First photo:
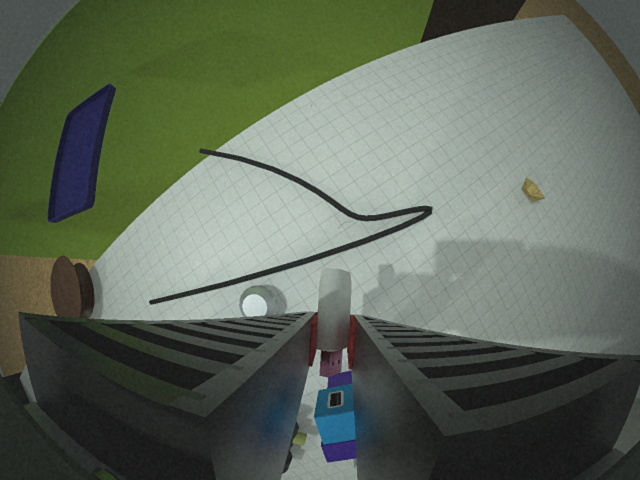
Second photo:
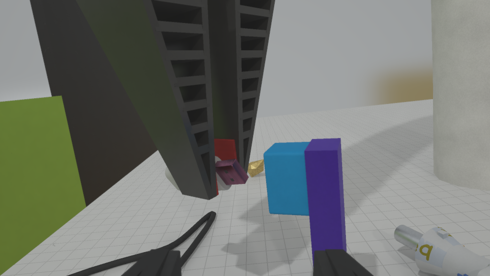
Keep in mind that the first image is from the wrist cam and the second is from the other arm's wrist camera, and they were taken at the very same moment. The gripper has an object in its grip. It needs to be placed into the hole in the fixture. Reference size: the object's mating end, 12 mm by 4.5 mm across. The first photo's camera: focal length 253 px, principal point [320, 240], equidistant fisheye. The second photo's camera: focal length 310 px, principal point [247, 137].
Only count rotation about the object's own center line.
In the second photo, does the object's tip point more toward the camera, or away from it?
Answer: Toward
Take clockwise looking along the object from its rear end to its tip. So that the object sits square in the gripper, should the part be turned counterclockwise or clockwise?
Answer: Counterclockwise
